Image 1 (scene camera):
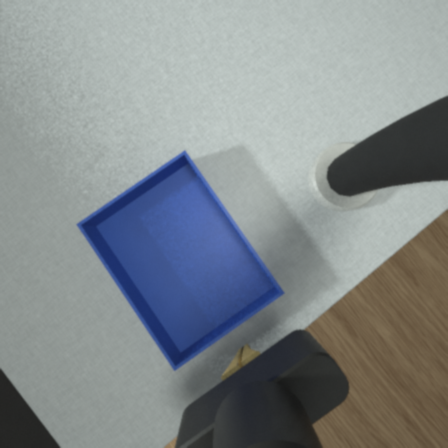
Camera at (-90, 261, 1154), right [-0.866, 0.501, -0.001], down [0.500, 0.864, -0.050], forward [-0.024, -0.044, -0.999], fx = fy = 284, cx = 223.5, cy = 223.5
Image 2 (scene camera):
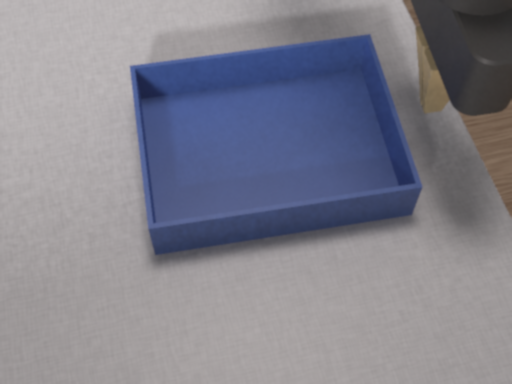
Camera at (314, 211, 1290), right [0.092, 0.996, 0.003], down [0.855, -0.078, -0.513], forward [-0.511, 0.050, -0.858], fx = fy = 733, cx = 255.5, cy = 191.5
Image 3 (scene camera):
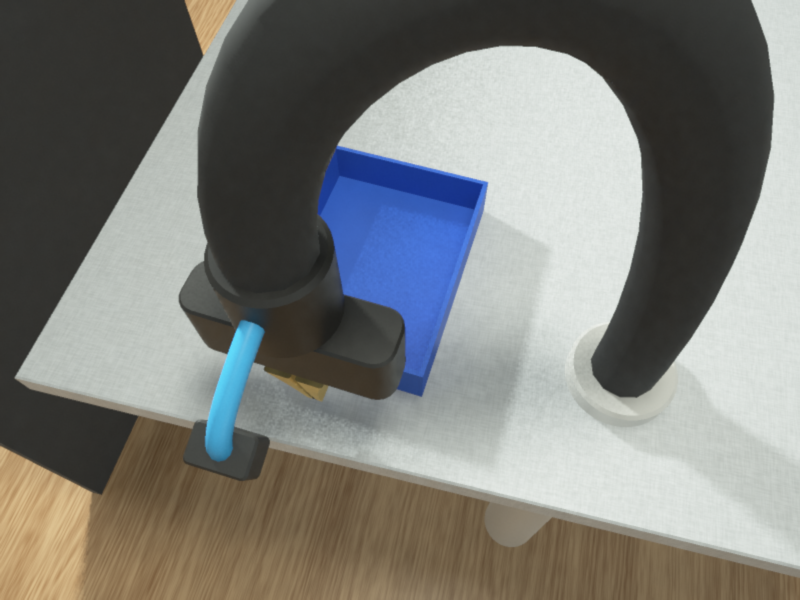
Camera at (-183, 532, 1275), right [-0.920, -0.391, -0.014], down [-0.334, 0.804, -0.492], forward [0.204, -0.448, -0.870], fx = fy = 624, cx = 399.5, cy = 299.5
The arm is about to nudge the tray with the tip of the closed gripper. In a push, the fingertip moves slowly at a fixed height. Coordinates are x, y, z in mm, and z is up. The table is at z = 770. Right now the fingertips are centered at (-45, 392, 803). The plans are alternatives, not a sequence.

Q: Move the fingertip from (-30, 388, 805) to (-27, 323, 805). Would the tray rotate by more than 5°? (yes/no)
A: no

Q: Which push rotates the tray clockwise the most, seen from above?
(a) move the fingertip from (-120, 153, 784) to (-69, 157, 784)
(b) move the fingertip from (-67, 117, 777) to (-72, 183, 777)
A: (b)

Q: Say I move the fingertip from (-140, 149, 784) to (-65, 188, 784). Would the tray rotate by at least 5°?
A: Yes.

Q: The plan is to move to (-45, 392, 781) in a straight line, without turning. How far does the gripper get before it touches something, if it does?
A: All the way

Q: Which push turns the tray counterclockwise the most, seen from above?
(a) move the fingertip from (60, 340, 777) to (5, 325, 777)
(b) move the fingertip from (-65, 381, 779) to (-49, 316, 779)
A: (a)

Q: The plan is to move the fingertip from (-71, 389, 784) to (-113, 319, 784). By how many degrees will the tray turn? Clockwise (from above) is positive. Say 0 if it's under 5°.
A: -20

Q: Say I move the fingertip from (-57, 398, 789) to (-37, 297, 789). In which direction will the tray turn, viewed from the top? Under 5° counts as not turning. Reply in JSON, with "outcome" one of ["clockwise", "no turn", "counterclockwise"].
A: {"outcome": "no turn"}

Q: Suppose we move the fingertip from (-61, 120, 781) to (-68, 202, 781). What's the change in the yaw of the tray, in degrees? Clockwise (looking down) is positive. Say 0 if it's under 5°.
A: 10

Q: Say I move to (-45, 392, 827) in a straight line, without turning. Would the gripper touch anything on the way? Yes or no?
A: No

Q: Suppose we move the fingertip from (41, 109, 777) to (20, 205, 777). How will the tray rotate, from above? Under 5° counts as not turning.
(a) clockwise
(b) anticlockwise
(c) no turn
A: b
